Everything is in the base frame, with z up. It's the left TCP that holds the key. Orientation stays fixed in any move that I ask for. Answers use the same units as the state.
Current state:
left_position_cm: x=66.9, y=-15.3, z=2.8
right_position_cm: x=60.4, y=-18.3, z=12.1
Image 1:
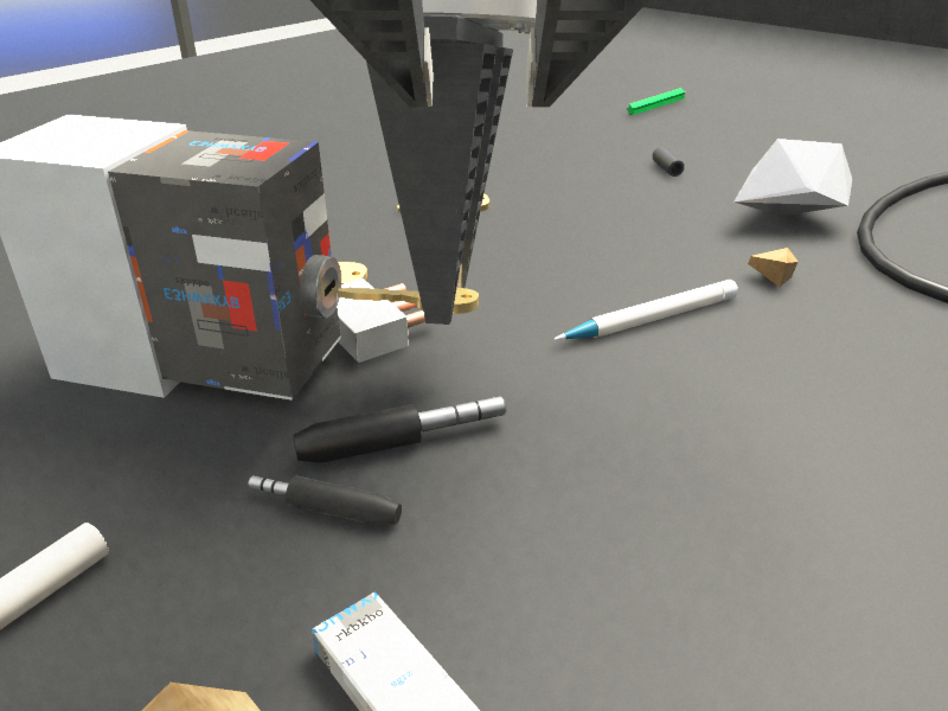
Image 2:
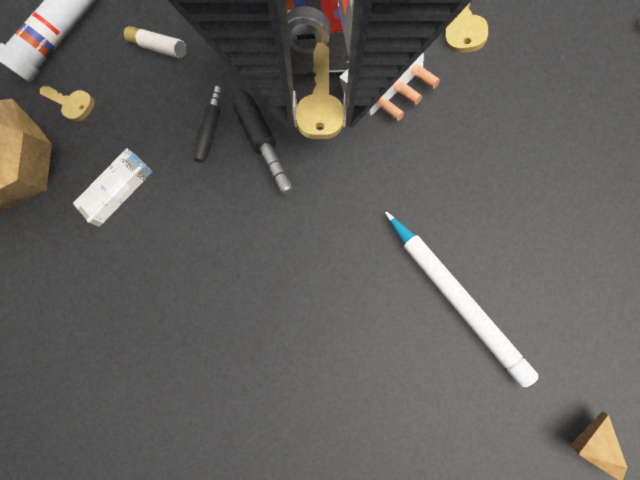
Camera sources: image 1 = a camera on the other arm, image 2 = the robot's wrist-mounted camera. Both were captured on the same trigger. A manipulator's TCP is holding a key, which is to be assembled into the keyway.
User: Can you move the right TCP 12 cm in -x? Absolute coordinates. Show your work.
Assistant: Now at x=60.4, y=-18.3, z=12.1
Move by x=-12.0, y=0.0, z=0.0
x: 60.4 - 12.0 = 48.4
y: -18.3 + 0.0 = -18.3
z: 12.1 + 0.0 = 12.1
Answer: x=48.4, y=-18.3, z=12.1
